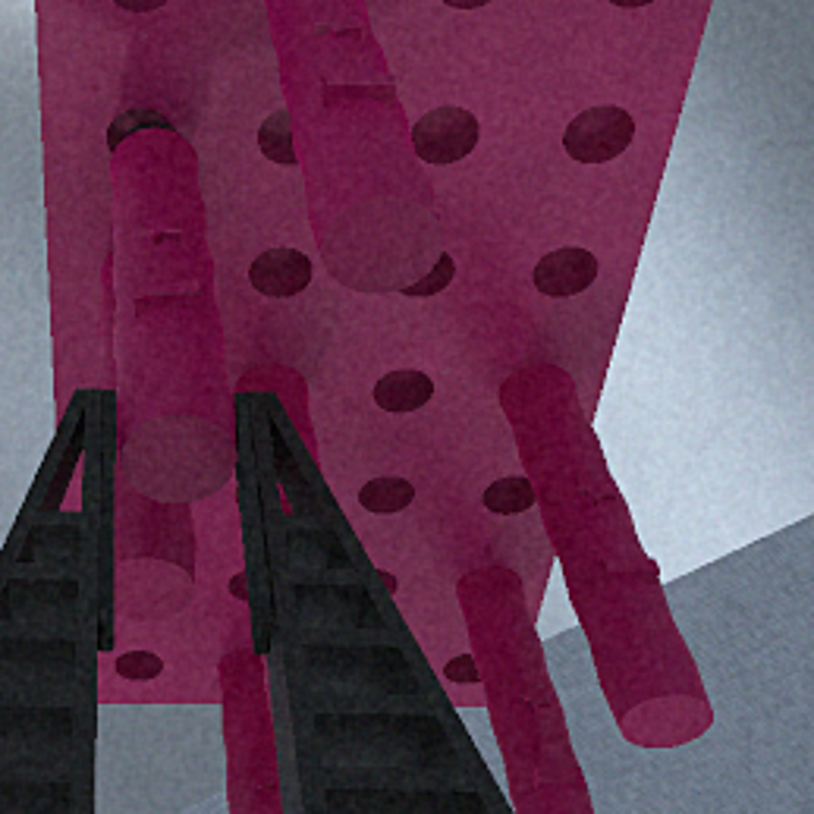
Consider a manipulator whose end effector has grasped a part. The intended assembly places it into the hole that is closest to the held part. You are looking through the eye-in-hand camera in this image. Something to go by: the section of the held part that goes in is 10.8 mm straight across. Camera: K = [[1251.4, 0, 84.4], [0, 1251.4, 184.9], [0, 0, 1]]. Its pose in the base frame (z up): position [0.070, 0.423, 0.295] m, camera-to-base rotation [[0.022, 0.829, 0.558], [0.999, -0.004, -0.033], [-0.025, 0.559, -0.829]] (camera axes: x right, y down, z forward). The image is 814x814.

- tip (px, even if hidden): (152, 148)
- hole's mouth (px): (140, 137)
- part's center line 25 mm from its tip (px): (159, 224)
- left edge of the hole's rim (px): (106, 138)
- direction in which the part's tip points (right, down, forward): [0.01, -0.49, 0.87]
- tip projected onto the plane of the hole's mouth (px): (152, 138)
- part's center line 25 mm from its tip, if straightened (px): (155, 236)
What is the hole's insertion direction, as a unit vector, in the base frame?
[0.00, 0.00, -1.00]
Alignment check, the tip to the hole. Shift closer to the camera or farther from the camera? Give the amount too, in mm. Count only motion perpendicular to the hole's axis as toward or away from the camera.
0 mm
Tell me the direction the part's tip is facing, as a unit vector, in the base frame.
[0.08, -0.02, -1.00]
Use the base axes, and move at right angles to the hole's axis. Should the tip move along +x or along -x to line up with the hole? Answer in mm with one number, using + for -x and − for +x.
0
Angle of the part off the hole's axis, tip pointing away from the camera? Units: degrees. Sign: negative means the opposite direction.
+5
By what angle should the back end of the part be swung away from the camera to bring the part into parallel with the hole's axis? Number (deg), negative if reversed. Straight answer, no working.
+5
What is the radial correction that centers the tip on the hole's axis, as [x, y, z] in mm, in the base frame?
[-0.2, -2.0, 0.0]
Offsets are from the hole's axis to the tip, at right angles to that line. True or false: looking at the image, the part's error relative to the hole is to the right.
True
